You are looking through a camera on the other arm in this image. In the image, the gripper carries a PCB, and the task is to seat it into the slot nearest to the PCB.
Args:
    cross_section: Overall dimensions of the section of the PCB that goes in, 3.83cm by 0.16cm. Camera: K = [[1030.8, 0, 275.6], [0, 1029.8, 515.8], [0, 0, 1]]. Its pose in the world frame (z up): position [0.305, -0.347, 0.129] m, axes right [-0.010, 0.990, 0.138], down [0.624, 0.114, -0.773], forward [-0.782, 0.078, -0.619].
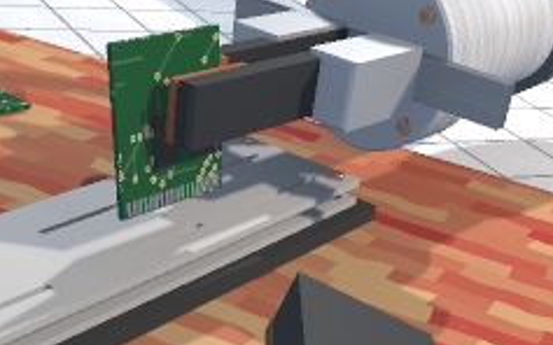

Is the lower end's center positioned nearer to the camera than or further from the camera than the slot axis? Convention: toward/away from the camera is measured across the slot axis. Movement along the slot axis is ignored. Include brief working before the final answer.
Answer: Lower end at (172, 202), slot at (155, 242)
Gap along the axis ≈ 9.5 mm
Pushed straight in, it lands at (169, 237)
Its miss has a component of 6.9 px further from the camera
Scale that way ≈ 1.6 px/mm
Offset = 6.9 / 1.6 = 4.3 mm
Answer: Further
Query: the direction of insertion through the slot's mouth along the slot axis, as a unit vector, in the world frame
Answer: [0.00, 0.00, -1.00]
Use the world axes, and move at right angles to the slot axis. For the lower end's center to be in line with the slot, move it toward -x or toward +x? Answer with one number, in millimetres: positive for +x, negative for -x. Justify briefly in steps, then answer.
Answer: Move to the right ≈ -3.7 mm, along [-0.06, 1.00, 0.00]
Move further from the camera ≈ -4.3 mm, along [-1.00, -0.06, 0.00]
x: -3.7 × -0.06 + -4.3 × -1.0 = 4.5 mm
Answer: +4.5
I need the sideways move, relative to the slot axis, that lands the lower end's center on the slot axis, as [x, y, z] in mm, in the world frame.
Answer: [4.5, -3.4, 0.0]
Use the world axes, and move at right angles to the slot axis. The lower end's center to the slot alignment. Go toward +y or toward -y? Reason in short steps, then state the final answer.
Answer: Move to the right ≈ -3.7 mm, along [-0.06, 1.00, 0.00]
Move further from the camera ≈ -4.3 mm, along [-1.00, -0.06, 0.00]
y: -3.7 × 1.0 + -4.3 × -0.06 = -3.4 mm
Answer: -y
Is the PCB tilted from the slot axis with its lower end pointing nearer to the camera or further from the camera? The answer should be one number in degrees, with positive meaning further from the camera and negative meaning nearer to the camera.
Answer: -6
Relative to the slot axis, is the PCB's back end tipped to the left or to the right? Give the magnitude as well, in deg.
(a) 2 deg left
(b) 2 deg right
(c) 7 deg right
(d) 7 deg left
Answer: d
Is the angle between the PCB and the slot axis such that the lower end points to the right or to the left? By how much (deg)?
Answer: Right, 7 deg
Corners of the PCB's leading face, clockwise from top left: (118, 219), (217, 186), (221, 187), (123, 221)
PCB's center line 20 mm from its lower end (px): (169, 122)
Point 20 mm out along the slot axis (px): (160, 167)
